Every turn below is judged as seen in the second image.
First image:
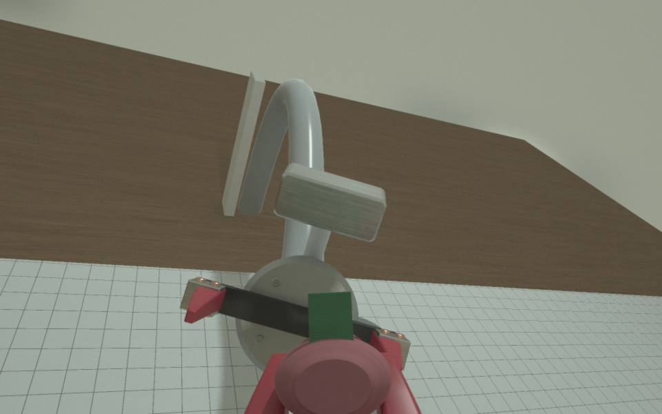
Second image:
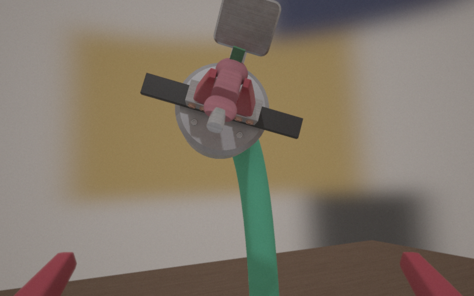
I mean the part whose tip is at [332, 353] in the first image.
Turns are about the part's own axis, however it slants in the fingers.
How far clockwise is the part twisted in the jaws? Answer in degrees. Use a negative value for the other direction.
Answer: 3

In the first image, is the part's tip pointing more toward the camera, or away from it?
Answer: Away
